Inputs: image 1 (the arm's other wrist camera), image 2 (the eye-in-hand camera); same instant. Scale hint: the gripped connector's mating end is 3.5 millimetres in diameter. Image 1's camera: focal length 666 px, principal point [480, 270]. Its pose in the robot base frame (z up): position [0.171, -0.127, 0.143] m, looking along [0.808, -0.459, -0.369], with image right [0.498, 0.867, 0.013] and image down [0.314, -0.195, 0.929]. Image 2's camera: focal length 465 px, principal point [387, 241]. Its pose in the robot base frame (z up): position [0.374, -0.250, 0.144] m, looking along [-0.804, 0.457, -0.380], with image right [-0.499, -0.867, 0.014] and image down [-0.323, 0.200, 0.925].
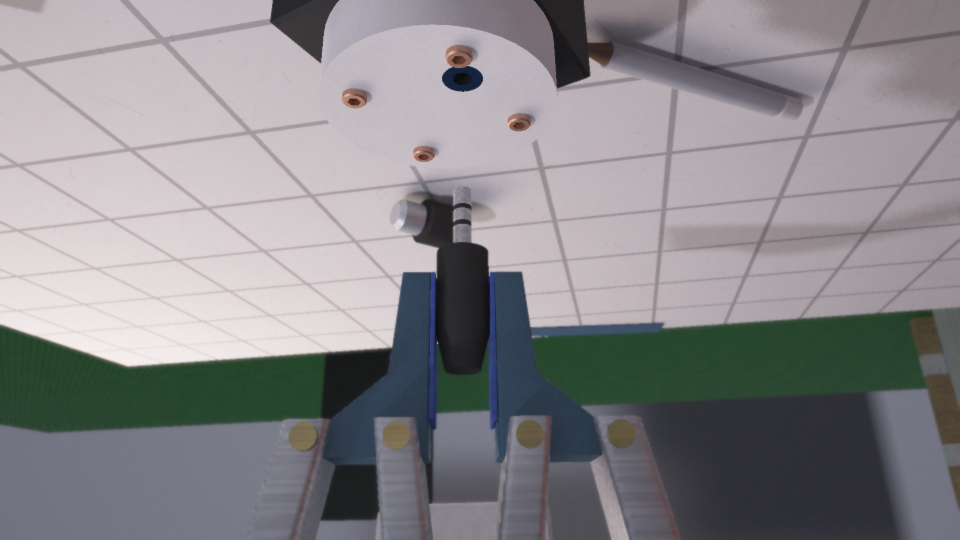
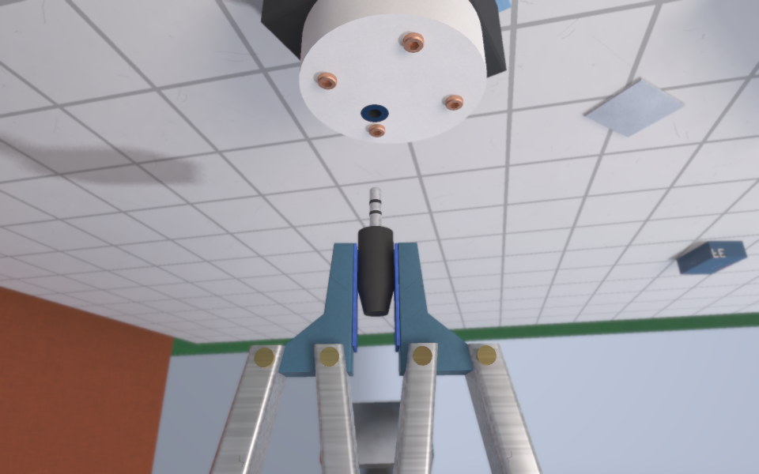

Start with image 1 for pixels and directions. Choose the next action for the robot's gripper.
It's lined up and straight, so guide it straight in.
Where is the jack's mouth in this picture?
[462, 78]
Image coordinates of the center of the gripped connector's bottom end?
[462, 188]
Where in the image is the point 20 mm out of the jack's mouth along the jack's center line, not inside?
[462, 159]
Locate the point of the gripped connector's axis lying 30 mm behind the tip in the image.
[462, 332]
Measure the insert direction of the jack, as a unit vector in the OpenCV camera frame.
[-0.01, -0.93, 0.37]
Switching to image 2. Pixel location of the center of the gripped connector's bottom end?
[375, 189]
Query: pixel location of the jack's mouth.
[374, 113]
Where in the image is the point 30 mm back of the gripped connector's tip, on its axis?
[375, 287]
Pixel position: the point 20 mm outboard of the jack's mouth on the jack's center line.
[374, 168]
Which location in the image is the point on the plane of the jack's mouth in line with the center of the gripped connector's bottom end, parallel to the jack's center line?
[375, 113]
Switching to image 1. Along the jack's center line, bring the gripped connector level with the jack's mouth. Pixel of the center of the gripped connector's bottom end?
[461, 78]
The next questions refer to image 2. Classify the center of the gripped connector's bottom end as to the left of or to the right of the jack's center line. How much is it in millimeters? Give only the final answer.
0 mm
